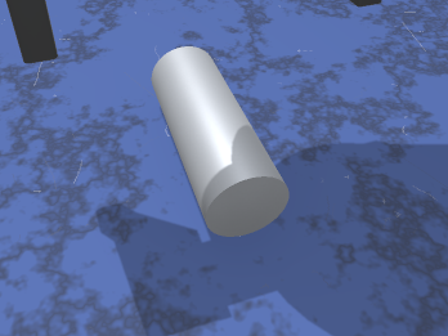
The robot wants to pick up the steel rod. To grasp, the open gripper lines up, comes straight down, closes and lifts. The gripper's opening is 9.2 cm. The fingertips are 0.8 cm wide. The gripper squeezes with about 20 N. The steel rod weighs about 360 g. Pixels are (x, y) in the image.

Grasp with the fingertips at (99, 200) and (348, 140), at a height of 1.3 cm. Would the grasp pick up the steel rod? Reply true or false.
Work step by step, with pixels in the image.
Way in: clear.
The fingers overlap it by 1.5 cm from their tips.
Width at the pads: 2.7 cm
Once gripped, the pads press on it head-on.
Weight: about 360 g
Center of mass: (210, 131), 1.9 cm horizontally from the middle of where it's gripped
The pads can hold that.
Answer: true
